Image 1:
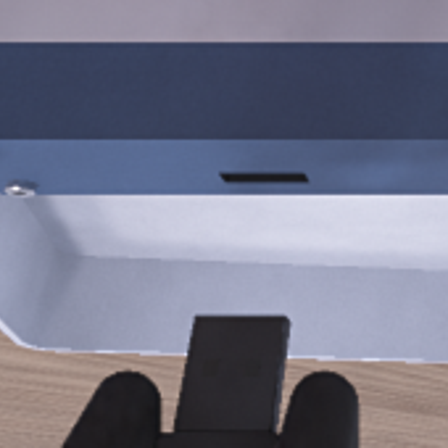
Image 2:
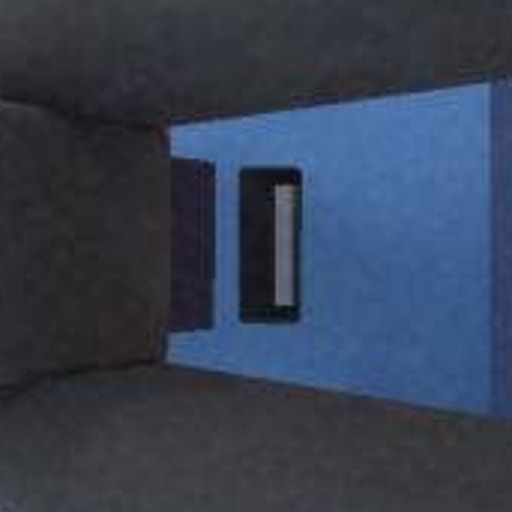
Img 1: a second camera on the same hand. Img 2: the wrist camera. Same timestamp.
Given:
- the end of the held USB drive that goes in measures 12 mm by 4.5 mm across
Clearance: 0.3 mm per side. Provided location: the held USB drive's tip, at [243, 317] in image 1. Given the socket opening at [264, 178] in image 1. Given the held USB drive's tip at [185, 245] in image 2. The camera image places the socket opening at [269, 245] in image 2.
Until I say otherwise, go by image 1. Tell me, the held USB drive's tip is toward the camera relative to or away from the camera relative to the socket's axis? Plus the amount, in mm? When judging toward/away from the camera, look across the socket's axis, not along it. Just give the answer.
0.2 mm away
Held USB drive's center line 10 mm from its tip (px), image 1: [228, 413]
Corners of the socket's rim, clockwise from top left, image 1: [217, 172], [305, 172], [310, 183], [225, 183]
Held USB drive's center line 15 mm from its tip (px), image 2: [97, 243]
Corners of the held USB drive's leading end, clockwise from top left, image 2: [156, 161], [217, 160], [215, 330], [155, 327]
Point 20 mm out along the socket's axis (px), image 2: [172, 243]
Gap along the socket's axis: 17.1 mm
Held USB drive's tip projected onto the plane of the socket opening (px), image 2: [267, 246]
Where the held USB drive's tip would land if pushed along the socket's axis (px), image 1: [265, 178]
